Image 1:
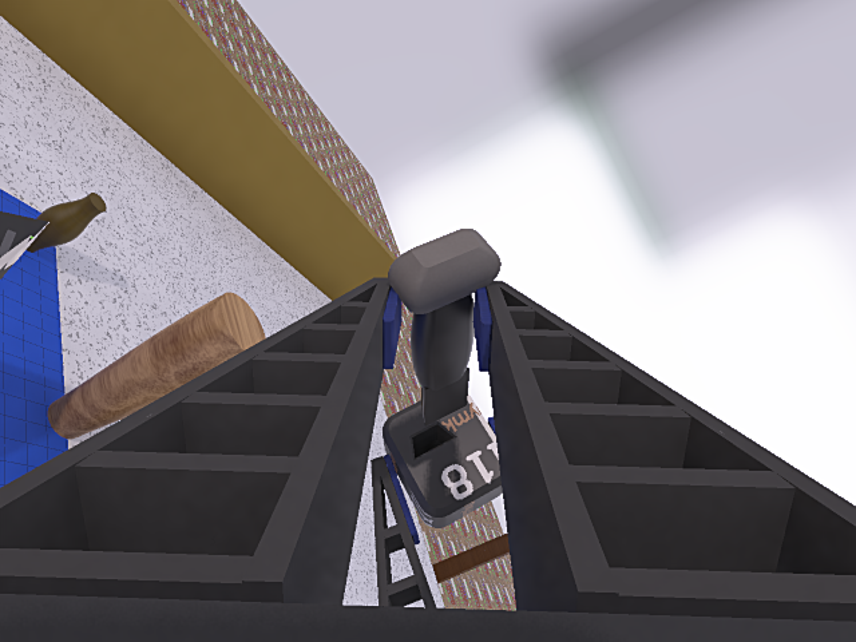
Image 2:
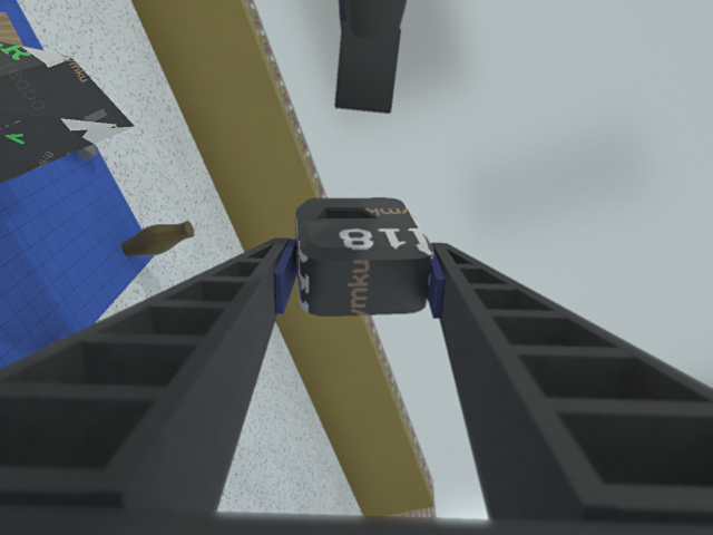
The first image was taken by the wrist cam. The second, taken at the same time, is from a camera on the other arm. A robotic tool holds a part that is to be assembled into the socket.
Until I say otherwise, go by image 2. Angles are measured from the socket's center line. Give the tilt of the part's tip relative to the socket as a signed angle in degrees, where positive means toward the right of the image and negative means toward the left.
-3°
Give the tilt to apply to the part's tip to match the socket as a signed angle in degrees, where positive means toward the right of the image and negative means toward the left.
+3°
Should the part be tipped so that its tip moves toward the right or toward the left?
Its tip should move toward the right.
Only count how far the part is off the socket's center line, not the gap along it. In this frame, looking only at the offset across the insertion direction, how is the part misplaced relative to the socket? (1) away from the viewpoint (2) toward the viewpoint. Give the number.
2
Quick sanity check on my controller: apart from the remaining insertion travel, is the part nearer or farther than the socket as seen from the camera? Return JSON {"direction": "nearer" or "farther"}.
{"direction": "nearer"}
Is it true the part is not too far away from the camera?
Yes
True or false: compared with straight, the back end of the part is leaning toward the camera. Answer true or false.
false
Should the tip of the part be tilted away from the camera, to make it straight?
Yes
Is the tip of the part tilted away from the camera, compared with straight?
No
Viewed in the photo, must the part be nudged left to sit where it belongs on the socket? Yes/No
Yes
